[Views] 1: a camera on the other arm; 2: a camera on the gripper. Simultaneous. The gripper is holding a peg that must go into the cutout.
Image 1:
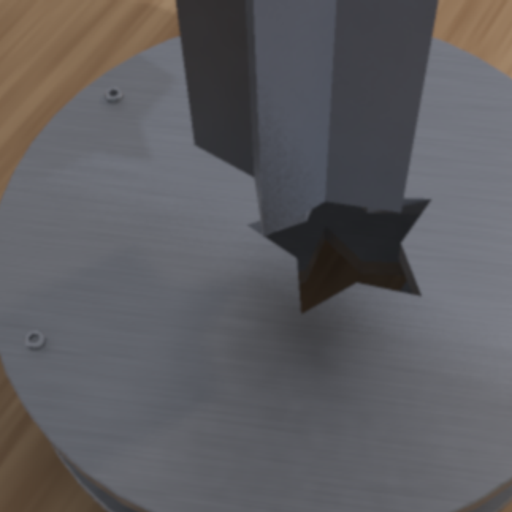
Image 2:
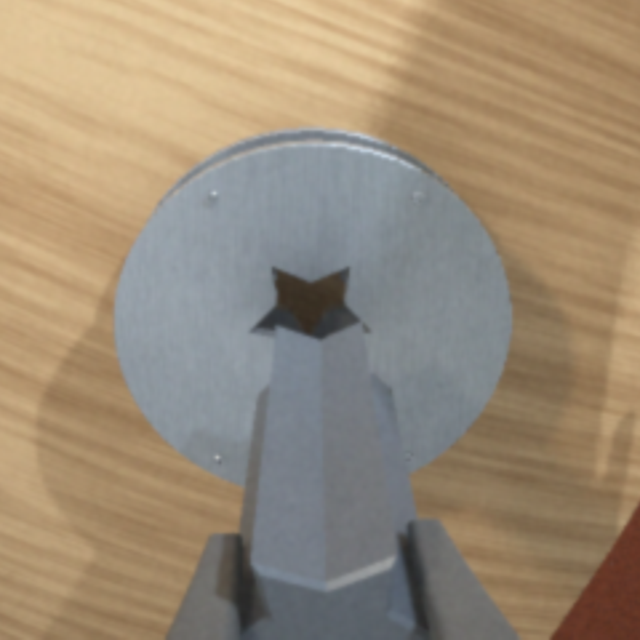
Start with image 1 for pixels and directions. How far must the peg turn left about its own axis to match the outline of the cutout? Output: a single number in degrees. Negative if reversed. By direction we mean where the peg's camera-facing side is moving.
4
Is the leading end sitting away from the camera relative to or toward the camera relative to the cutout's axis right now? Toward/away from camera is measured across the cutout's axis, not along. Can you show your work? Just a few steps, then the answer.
Image 1: leading end at [309, 157], cutout at [345, 236]
Image 2: leading end at [323, 372], cutout at [310, 315]
Let g be the gap along the axis, d the offset away from image 1's camera, and s the offset to the right in image 1
s ≈ -7.7 mm
In image 1 it looks 13.7 mm out along the axis: 0.58 g + 0.81 d + 0.03 s = 13.7
In image 2 it looks 2.1 mm across the axis (right is positive): -1.0 d - 0.02 s = 2.1
Solving: g = 26.7 mm, d = -1.9 mm
Final answer: toward
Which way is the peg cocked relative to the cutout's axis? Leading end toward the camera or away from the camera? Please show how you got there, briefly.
If it were straight, the peg would be seen about 40° from end-on
It's seen about 43° from end-on
Its tail end leans 43 - 40 = 3° away from the camera, so its leading end points toward the camera
Final answer: toward
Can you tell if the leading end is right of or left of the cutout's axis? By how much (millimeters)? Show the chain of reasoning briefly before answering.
Leading end at [309, 157], cutout at [345, 236]
Gap along the axis ≈ 26.6 mm
Pushed straight in, it lands at [308, 243]
Its miss has a component of 36.8 px left
Scale that way ≈ 4.81 px/mm
Offset = 36.8 / 4.81 = 7.7 mm
Final answer: left, 7.7 mm
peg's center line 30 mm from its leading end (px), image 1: [313, 18]
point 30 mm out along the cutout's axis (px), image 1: [352, 137]
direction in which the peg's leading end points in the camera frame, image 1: [-0.01, 0.48, 0.88]
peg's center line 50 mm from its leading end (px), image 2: [325, 464]
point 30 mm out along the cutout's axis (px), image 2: [314, 355]
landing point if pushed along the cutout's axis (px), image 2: [319, 335]
